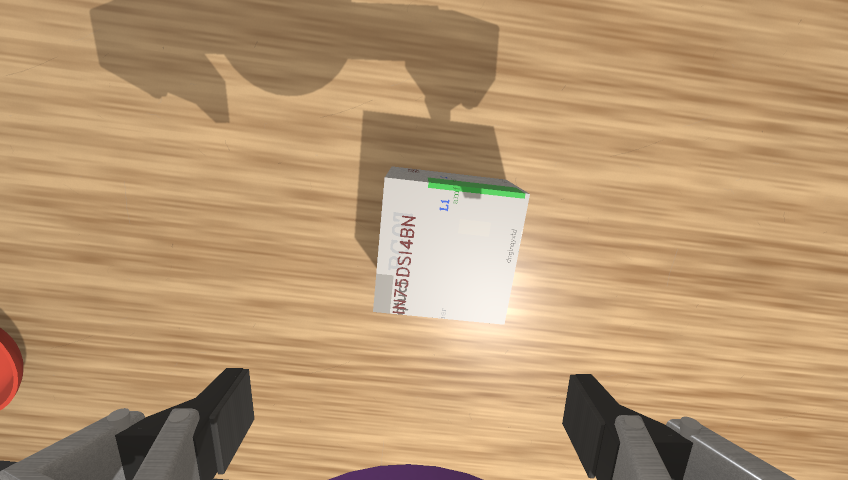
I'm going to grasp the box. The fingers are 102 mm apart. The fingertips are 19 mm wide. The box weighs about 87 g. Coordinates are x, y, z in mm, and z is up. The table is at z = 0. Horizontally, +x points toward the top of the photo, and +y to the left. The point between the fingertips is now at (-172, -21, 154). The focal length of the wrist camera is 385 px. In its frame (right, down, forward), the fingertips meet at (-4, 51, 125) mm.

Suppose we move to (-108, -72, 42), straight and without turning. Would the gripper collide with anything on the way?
Yes

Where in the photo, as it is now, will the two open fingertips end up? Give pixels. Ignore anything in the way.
(412, 162) and (593, 167)

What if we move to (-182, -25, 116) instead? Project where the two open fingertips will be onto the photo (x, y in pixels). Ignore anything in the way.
(302, 353) and (538, 357)

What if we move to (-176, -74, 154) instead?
(415, 402) and (720, 407)
